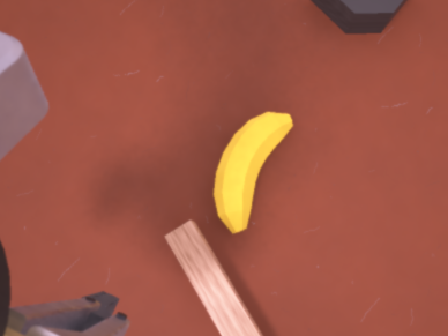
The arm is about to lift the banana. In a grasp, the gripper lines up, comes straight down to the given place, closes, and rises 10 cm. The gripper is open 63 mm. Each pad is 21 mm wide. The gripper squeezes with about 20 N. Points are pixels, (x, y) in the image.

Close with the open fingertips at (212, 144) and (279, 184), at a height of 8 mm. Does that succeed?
Yes.
